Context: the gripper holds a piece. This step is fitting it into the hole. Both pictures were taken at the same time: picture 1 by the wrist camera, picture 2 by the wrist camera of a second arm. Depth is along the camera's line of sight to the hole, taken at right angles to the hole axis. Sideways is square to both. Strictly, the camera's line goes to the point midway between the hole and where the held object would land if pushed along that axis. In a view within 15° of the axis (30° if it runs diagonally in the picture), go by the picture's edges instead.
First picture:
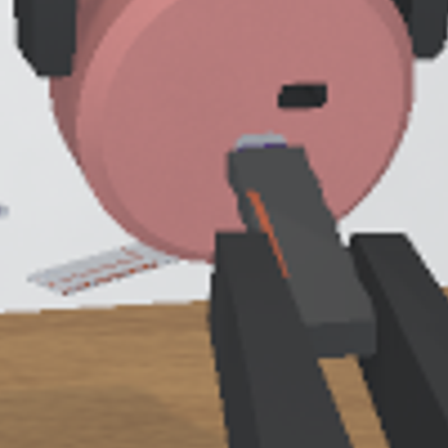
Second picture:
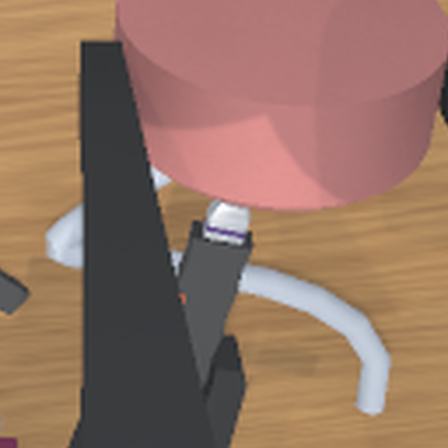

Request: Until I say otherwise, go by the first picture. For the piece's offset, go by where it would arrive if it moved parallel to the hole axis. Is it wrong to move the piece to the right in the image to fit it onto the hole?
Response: No

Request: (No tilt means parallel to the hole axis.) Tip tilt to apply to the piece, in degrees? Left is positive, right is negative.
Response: +7°

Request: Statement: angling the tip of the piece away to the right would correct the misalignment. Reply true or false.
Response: false
